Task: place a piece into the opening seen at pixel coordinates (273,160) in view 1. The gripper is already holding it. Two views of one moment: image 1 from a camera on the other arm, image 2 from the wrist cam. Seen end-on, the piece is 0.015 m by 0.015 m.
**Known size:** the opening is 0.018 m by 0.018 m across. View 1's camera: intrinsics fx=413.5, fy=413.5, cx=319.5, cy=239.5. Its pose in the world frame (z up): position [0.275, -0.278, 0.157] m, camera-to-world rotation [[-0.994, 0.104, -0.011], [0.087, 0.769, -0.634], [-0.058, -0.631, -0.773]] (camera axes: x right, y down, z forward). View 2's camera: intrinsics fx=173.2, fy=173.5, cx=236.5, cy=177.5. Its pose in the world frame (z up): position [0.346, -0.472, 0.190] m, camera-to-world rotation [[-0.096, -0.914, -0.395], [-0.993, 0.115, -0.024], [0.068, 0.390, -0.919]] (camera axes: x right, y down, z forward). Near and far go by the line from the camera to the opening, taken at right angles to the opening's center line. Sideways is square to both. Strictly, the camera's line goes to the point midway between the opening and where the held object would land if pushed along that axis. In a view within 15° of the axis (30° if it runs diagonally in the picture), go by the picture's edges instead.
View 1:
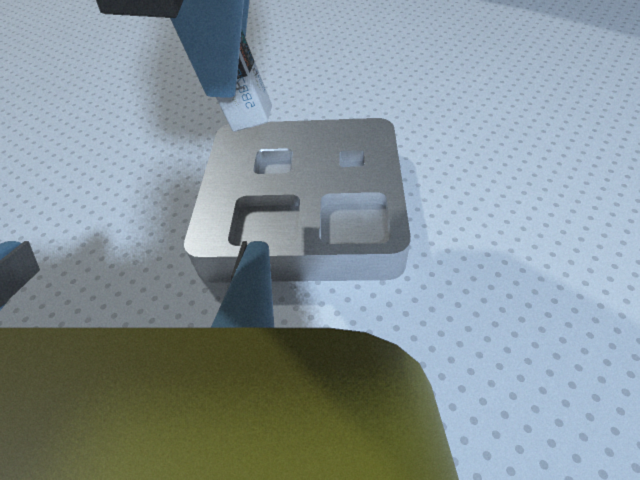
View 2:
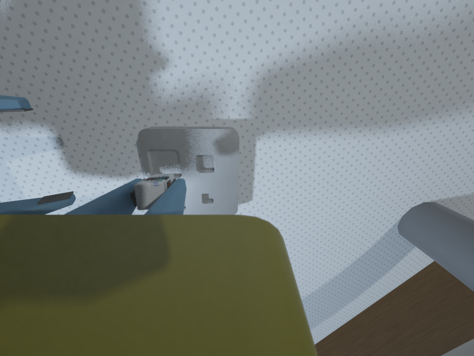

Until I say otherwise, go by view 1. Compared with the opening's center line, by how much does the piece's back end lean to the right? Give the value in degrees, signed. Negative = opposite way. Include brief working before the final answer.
Tip at (253, 119)
10 mm back along its center line: (242, 95)
If it were straight, that would be at (248, 96)
The difference has a component of 5.5 px to the left
At about 2.69 px/mm, that's 5.5 / 2.69 = 2.0 mm
Its back end leans asin(2.0 / 10) = 12° that way, so its tip points to the right
Final answer: -12

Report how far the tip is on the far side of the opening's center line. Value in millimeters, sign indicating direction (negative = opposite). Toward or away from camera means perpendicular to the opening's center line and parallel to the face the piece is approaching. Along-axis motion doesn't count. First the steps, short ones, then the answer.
View 1: tip at (253, 119), opening at (273, 160)
View 2: tip at (164, 183), opening at (205, 164)
Let g be the gap along the axis, d the offset away from view 1's camera, and s the offset to the right in view 1
s ≈ -5.2 mm
In view 1 it looks 17.0 mm out along the axis: 0.78 g + 0.63 d + 0.01 s = 17.0
In view 2 it looks -25.3 mm across the axis (right is positive): 0.84 d + 0.54 s = -25.3
Solving: g = 43.5 mm, d = -26.8 mm
Final answer: -26.8

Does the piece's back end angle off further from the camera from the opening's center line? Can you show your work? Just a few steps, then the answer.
If it were straight, the piece would be seen about 57° from end-on
It's seen about 69° from end-on
Its back end leans 69 - 57 = 12° further from the camera, so its tip points nearer to the camera
Final answer: yes

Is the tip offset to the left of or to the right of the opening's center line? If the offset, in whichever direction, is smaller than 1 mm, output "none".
left
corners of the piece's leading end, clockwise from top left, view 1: (240, 115), (271, 107), (267, 122), (234, 132)
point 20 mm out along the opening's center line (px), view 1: (267, 128)
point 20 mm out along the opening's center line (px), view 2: (203, 170)
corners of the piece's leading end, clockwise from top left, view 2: (154, 175), (173, 174), (174, 190), (156, 192)
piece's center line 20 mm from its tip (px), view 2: (158, 188)
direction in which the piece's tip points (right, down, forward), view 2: [-0.21, -0.15, 0.97]
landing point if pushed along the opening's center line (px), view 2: (178, 165)
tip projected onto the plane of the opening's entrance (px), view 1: (270, 198)

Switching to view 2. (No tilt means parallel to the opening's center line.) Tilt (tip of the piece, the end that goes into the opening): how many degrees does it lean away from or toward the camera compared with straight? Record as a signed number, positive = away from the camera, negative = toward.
16°

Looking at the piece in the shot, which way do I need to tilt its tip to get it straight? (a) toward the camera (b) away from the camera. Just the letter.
a
